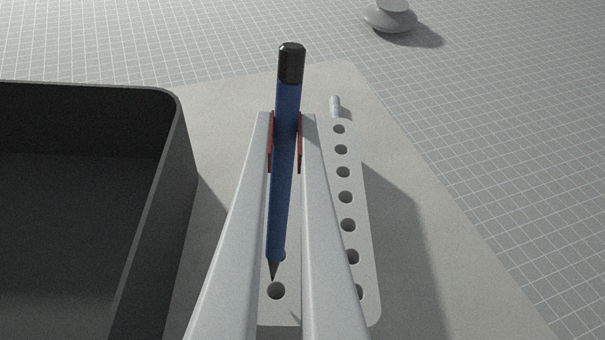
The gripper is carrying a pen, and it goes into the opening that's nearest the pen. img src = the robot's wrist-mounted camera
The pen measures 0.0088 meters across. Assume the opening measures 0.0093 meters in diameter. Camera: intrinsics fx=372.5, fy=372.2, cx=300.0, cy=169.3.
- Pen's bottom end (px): x=272, y=280
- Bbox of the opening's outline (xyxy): [267, 282, 285, 299]
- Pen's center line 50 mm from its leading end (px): x=278, y=205
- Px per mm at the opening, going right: 2.0
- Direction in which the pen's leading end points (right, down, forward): [-0.10, 0.81, 0.58]
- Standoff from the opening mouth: 7 mm
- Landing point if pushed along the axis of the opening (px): x=272, y=286
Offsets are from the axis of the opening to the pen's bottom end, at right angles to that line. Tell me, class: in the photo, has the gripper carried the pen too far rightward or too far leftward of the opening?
It has carried it too far leftward.
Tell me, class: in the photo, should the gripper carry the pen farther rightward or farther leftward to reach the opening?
It should carry it farther rightward.
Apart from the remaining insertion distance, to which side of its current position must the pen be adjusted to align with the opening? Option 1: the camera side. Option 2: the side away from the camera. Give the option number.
1
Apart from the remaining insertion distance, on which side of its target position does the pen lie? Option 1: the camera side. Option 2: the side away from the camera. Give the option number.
2
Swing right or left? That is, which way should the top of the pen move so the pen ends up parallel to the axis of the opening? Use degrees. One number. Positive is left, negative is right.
3.2
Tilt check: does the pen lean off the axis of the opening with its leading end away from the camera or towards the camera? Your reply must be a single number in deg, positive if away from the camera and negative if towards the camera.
-14.1
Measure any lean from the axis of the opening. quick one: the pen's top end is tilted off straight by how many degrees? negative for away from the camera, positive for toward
-14.1°
